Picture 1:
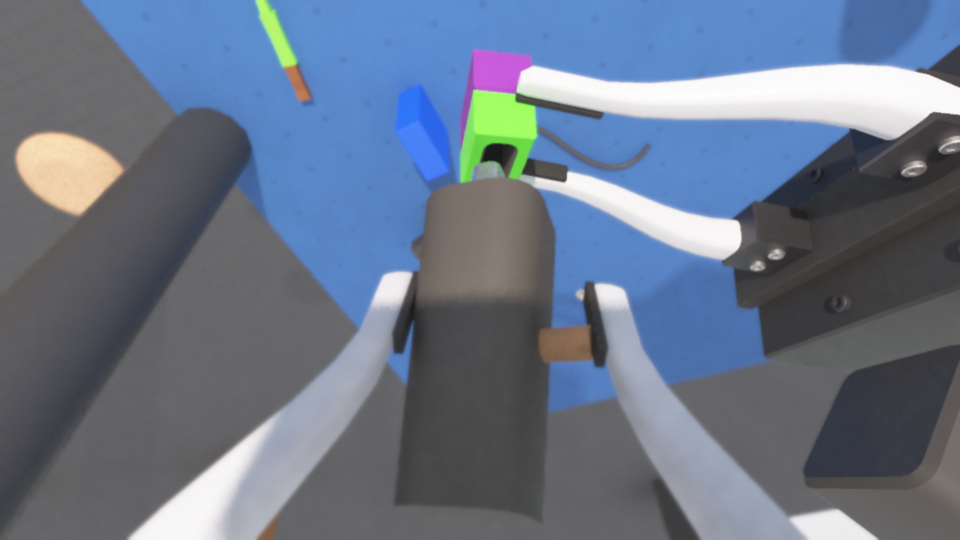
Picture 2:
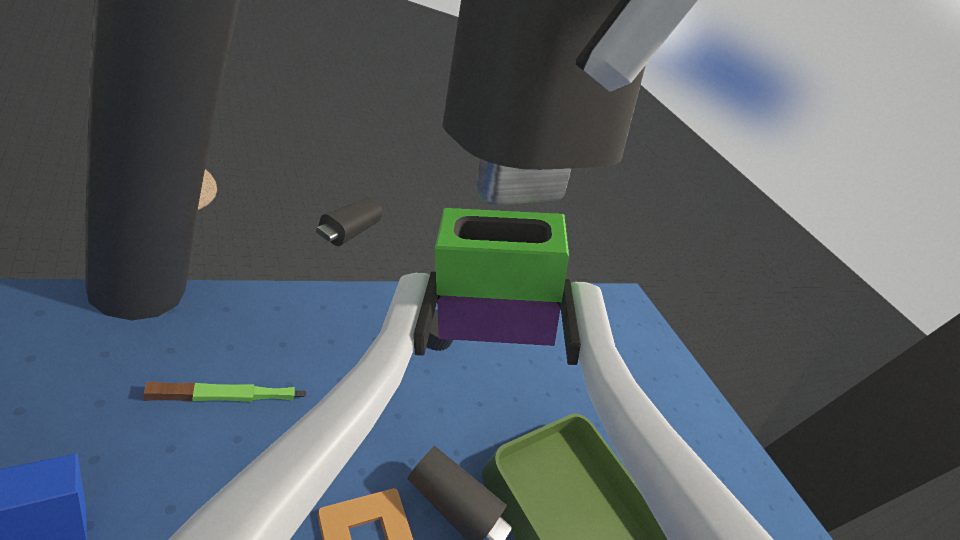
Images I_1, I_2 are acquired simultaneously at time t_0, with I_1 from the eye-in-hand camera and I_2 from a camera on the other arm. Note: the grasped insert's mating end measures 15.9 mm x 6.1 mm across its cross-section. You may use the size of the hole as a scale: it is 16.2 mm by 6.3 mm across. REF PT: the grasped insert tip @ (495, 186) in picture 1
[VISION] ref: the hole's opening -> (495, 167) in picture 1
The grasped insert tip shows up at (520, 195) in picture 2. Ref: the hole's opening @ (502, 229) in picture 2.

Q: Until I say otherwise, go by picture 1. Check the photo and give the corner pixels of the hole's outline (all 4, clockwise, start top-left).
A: (487, 143), (517, 146), (501, 188), (475, 186)
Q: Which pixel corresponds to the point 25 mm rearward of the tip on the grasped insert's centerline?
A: (487, 288)
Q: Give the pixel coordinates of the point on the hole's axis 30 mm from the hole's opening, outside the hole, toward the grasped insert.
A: (499, 292)
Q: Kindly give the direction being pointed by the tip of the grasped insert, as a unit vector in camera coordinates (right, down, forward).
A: [0.07, -0.85, 0.52]
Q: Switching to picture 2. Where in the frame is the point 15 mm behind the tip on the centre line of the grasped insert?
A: (538, 107)
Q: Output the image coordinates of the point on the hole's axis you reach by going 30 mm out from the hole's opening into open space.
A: (512, 54)
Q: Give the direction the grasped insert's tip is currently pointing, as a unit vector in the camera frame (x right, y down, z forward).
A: [-0.14, 0.83, 0.54]
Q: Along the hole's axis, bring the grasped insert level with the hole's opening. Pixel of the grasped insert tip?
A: (517, 227)
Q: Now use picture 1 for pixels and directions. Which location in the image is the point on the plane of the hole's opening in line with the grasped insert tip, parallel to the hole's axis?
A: (494, 160)
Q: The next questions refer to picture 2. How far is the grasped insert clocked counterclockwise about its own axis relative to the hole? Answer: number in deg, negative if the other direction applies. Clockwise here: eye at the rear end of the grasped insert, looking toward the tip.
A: 28
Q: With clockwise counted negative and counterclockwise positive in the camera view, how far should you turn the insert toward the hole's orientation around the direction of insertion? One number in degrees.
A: -28°
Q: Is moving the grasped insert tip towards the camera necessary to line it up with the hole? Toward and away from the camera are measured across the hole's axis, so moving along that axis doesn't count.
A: yes
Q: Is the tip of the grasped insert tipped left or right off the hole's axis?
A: left
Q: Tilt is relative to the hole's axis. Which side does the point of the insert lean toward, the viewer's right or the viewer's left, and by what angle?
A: The viewer's left, 6°
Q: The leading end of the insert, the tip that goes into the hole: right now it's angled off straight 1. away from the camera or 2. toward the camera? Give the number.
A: 2
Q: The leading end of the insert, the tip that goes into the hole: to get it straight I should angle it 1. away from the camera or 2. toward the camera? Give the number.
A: 1
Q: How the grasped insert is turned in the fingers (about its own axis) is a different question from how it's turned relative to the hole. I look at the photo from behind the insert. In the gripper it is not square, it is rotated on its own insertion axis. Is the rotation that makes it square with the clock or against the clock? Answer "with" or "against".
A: with
